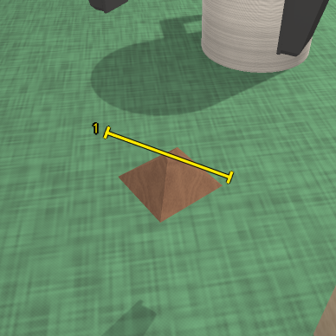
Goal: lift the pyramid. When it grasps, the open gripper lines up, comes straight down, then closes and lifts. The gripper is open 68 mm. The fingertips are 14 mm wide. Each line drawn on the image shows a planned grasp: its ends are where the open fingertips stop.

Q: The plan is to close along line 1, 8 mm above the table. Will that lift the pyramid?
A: No.
